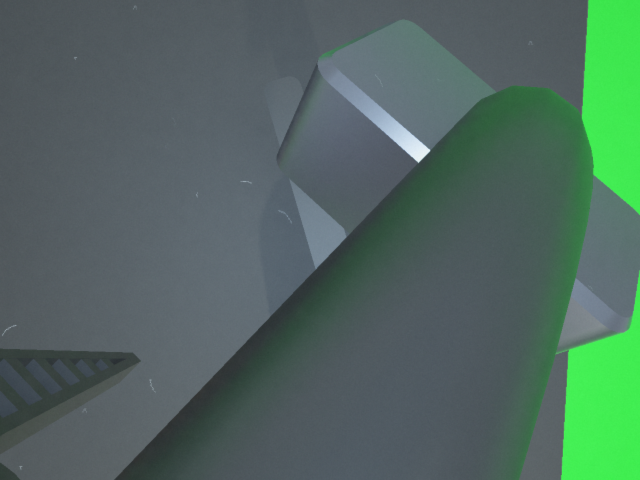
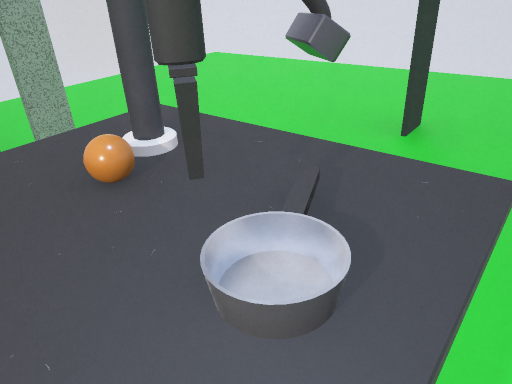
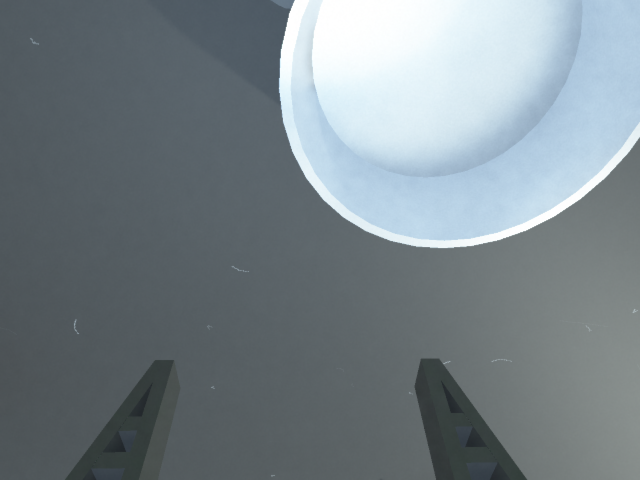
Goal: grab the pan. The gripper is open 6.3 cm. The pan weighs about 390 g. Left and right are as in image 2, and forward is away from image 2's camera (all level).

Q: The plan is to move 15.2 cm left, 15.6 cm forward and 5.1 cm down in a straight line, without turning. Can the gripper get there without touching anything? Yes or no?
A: No
